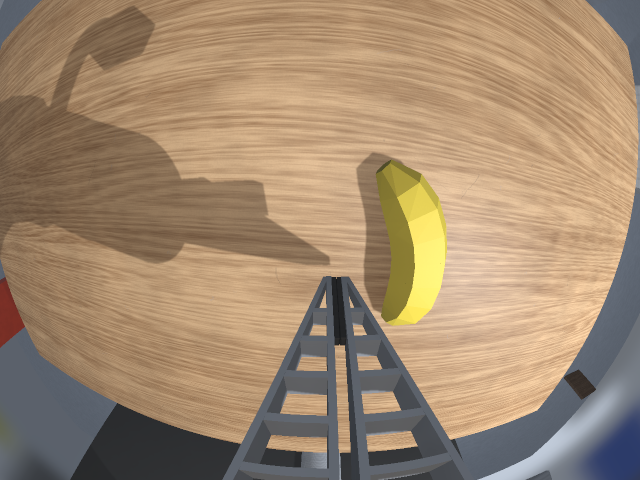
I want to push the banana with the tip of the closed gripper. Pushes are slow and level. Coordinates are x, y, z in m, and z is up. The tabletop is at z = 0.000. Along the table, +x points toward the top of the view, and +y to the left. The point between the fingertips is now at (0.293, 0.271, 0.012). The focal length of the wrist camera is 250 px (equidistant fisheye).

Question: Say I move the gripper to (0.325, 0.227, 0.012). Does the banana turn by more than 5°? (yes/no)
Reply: yes
